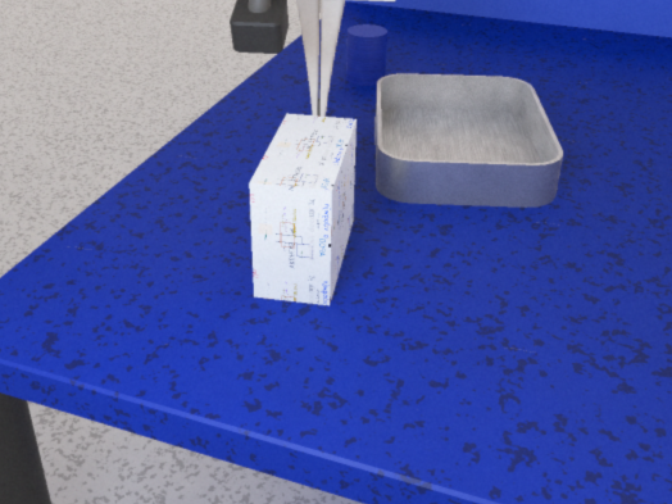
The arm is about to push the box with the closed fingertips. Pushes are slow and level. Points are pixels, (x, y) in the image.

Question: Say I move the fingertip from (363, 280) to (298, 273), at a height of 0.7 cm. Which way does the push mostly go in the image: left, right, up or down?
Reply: left

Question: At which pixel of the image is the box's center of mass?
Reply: (307, 204)

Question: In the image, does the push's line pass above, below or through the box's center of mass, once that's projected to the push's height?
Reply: Below it

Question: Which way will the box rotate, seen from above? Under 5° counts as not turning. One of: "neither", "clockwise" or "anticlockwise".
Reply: clockwise
